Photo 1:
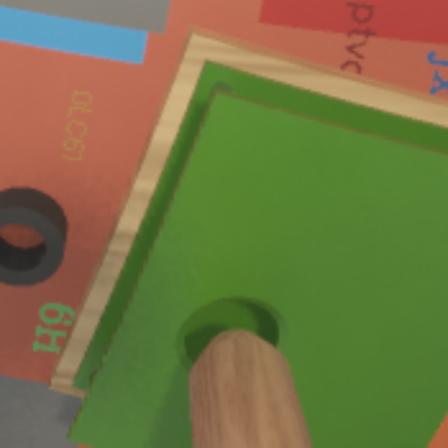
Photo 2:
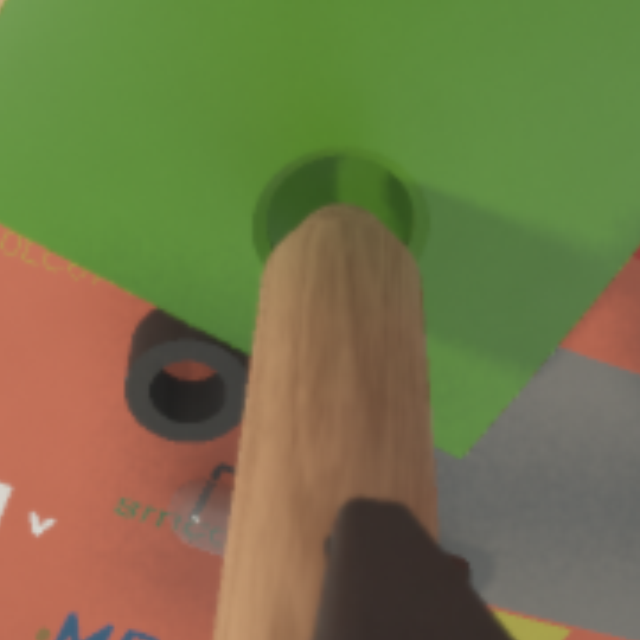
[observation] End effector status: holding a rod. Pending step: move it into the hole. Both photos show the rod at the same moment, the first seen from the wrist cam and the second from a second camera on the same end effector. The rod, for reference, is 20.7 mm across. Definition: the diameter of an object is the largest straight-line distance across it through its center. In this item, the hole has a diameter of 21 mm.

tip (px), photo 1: (234, 352)
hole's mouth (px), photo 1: (232, 342)
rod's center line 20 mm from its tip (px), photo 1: (243, 398)
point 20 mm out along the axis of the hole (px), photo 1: (242, 392)
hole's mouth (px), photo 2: (341, 227)
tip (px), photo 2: (342, 242)
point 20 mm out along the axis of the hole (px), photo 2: (350, 303)
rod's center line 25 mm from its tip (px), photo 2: (339, 345)
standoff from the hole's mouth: 4 mm
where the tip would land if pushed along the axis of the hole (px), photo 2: (340, 227)
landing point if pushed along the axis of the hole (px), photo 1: (232, 342)
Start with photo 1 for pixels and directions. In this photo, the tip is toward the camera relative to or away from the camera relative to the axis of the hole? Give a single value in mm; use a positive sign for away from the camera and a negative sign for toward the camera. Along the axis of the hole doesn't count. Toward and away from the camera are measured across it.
0
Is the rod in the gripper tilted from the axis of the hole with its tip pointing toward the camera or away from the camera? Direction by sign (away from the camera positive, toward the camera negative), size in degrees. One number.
+4
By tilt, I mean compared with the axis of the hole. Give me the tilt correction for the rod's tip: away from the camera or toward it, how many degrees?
Toward the camera, 4°
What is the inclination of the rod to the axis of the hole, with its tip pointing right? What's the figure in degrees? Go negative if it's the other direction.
0
